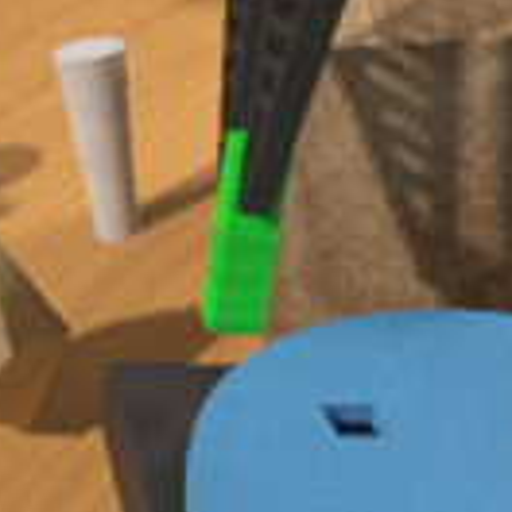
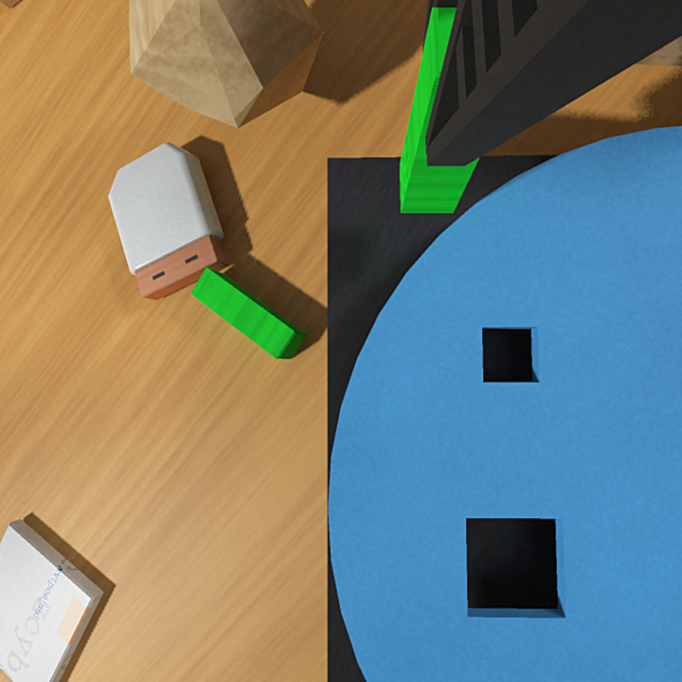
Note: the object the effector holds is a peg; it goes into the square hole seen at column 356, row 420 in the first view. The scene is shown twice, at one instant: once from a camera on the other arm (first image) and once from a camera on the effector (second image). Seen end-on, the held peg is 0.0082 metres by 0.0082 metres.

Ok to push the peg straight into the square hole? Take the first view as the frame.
No. Swing the peg's back end 8° nearer to the camera, pivoting on its tip. Move the peg 21.7 mm to the right and 19.6 mm nearer to the camera. Then guide it straight in.
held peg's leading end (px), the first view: [229, 326]
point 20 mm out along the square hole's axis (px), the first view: [386, 298]
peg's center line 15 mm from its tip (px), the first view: [244, 236]
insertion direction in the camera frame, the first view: [-0.21, 0.87, 0.45]
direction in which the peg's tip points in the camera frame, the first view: [-0.19, 0.93, 0.31]
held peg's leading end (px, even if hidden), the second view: [425, 190]
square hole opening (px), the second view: [510, 354]
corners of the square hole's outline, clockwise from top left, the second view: [482, 327], [537, 326], [539, 382], [483, 382]
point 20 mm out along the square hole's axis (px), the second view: [562, 348]
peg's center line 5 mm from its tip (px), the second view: [431, 174]
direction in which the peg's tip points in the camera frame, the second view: [0.00, 0.21, 0.98]
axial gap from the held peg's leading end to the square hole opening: 0.8 mm
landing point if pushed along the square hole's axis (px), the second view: [424, 192]
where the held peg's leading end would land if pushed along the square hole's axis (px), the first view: [228, 331]
